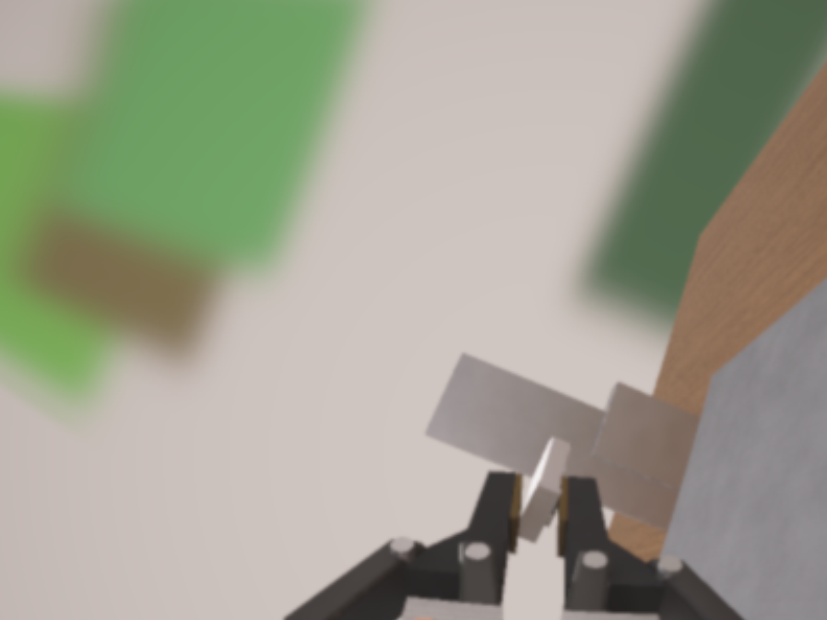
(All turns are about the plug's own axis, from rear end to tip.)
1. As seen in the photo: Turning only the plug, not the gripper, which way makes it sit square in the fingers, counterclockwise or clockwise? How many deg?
Counterclockwise, 18°

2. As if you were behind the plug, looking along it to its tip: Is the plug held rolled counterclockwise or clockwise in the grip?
Clockwise

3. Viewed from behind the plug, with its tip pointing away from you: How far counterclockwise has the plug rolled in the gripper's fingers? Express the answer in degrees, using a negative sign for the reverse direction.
-18
